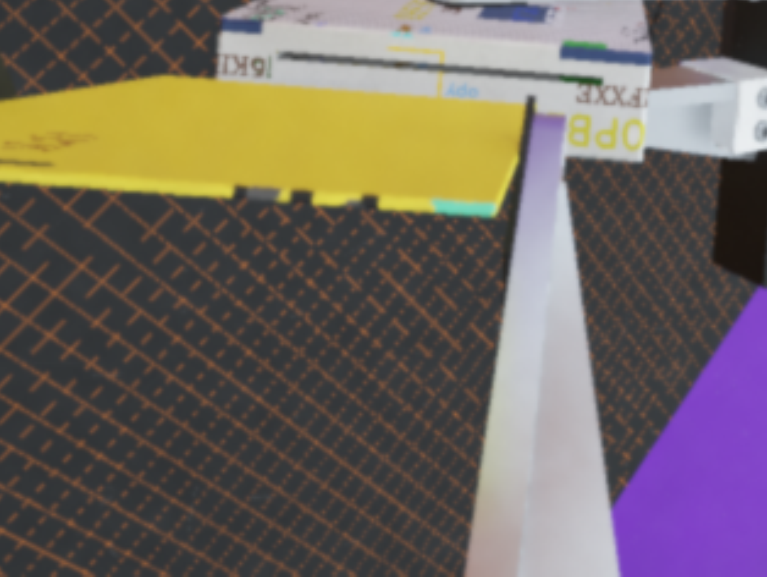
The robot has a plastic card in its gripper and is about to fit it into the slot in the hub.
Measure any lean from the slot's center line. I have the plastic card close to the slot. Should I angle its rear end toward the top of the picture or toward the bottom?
Bottom

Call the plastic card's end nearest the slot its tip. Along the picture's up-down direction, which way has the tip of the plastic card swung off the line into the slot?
Downward

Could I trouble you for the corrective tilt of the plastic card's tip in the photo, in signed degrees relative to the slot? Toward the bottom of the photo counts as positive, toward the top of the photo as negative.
-9°

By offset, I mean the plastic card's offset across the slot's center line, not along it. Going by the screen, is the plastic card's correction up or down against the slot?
The correction is down on the screen.

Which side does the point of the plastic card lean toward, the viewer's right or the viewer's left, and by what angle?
The viewer's left, 2°

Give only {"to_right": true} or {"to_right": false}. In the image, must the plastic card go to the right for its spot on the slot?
{"to_right": true}
